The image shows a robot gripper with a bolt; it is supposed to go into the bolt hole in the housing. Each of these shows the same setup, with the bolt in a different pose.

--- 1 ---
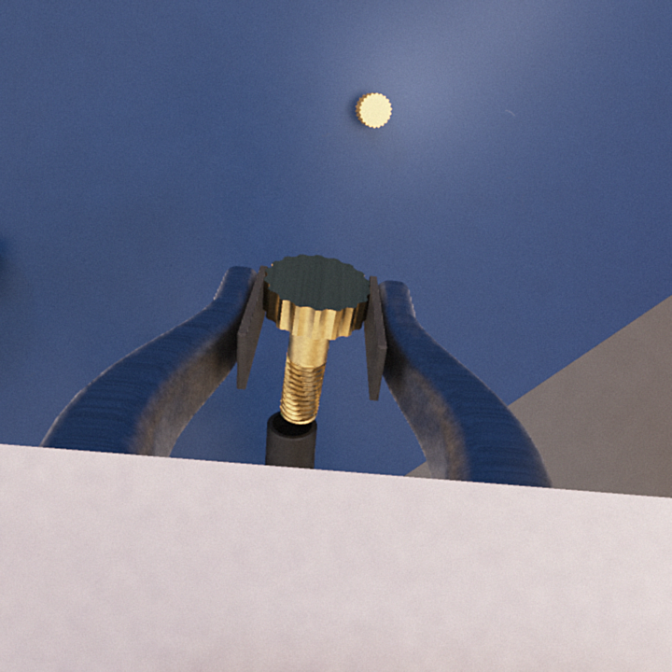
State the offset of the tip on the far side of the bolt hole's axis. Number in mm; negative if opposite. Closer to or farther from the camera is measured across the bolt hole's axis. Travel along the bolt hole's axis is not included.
+3
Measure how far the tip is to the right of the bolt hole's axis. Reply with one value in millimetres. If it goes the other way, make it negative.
+1
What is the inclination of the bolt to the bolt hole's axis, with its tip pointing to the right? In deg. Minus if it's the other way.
-3

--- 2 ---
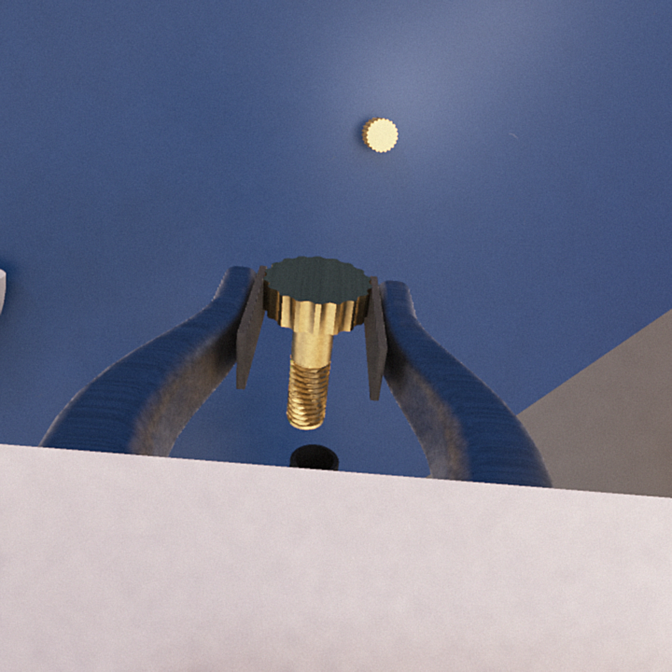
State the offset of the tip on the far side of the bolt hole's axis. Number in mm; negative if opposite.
+2
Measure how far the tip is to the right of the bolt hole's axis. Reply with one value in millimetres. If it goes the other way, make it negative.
-3

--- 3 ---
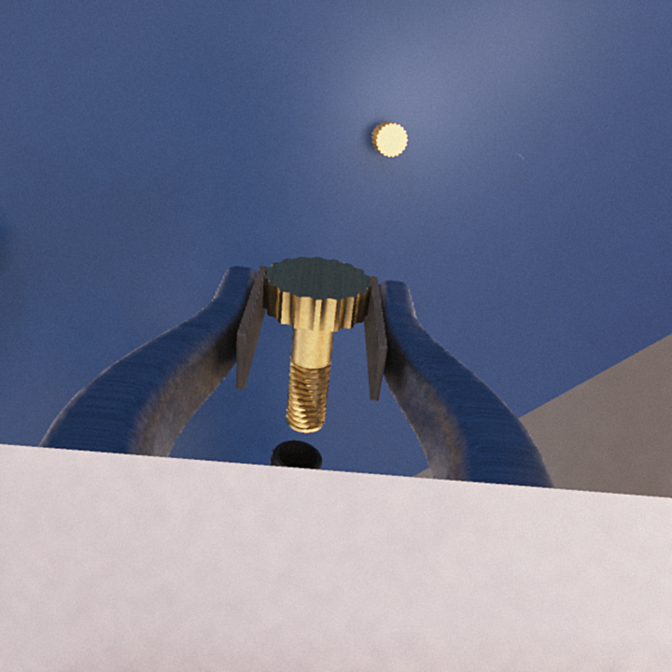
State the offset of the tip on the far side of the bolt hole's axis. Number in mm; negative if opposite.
+2
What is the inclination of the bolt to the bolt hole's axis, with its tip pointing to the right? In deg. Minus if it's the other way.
+6

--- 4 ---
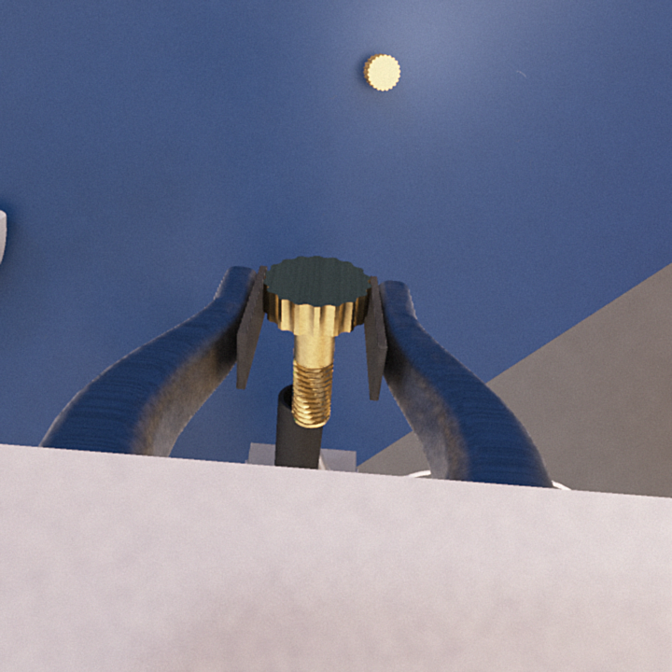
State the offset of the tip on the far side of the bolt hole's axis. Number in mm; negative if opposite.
-7
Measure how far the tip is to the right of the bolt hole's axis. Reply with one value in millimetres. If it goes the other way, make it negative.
+3
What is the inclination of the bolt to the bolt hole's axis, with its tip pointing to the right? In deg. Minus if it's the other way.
+2

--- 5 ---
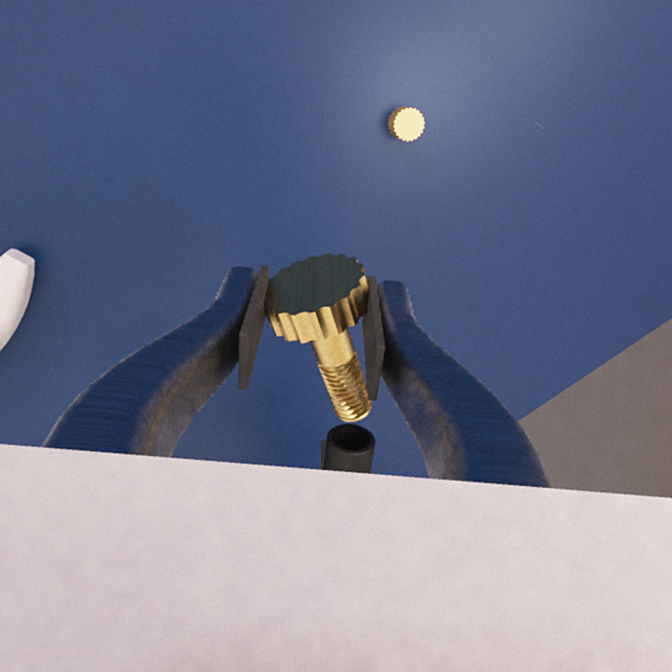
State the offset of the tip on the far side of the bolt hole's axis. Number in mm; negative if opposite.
+2
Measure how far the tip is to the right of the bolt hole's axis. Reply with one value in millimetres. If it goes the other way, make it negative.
0
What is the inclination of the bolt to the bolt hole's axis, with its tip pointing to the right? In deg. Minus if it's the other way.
+19

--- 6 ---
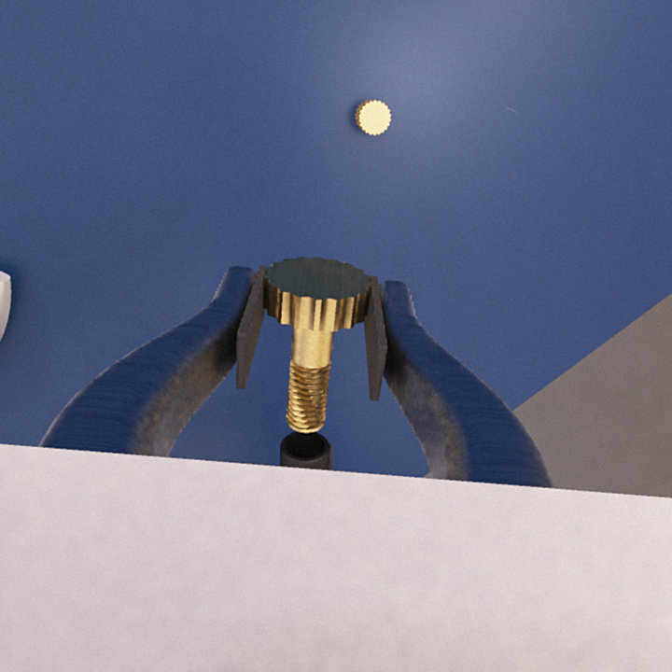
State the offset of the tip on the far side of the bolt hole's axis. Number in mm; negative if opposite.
0
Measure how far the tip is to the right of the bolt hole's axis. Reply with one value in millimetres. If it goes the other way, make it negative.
0
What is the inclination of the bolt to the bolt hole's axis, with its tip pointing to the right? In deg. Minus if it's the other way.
-3

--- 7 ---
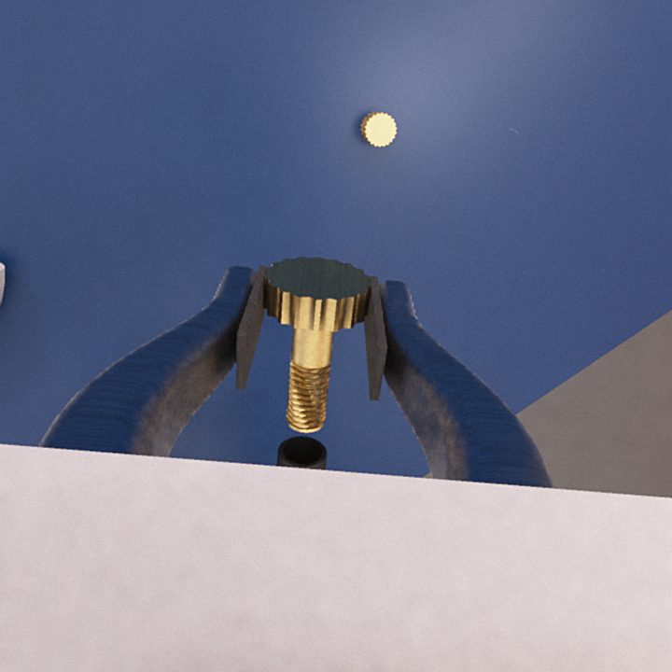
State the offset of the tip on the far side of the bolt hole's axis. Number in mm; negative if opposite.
0
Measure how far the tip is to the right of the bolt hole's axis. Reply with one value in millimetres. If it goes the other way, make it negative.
0
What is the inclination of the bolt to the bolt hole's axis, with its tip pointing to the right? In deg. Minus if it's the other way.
0

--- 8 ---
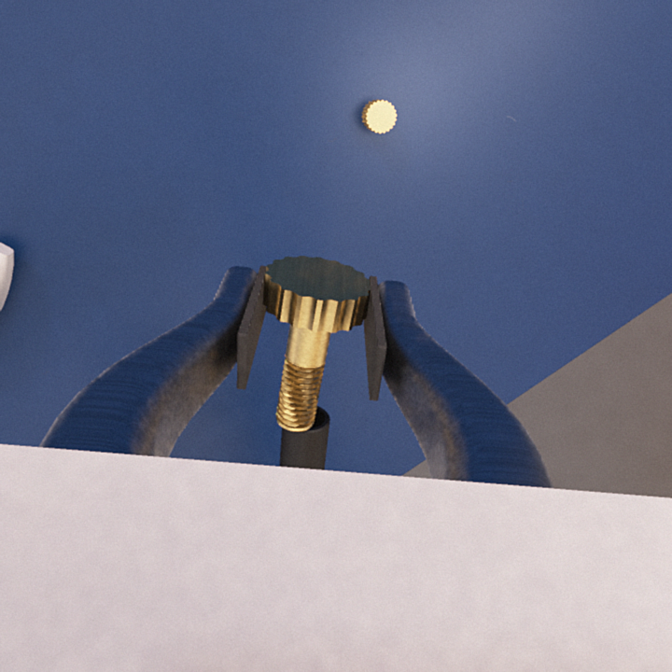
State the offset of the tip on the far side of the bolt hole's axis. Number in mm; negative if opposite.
-9
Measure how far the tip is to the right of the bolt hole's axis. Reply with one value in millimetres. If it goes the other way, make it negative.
-3
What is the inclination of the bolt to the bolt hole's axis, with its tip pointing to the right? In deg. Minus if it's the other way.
-4
